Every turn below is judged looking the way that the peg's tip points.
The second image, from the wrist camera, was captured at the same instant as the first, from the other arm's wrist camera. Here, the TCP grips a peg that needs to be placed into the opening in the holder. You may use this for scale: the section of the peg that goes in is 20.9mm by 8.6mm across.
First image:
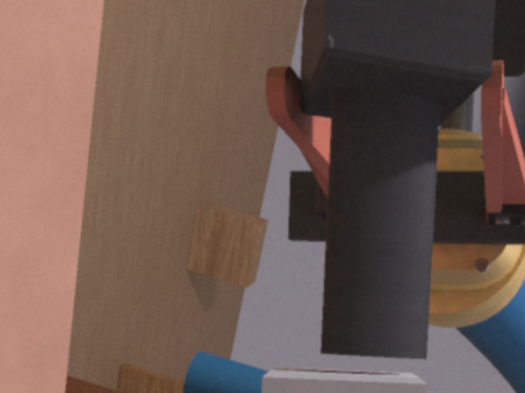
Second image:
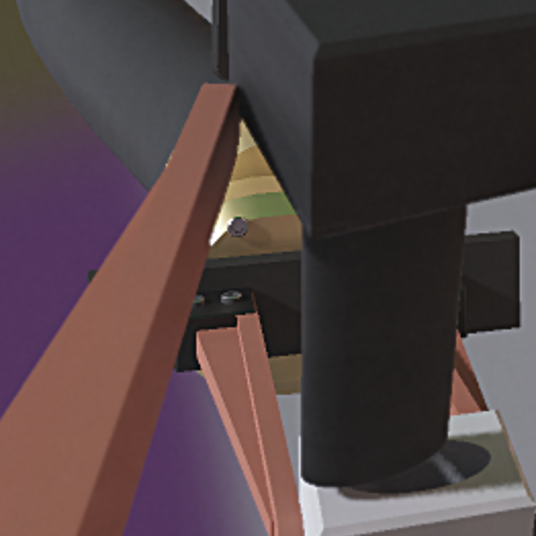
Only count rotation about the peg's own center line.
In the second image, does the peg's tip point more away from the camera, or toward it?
Away
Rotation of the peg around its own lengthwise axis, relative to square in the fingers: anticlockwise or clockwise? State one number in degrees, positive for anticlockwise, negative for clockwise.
24
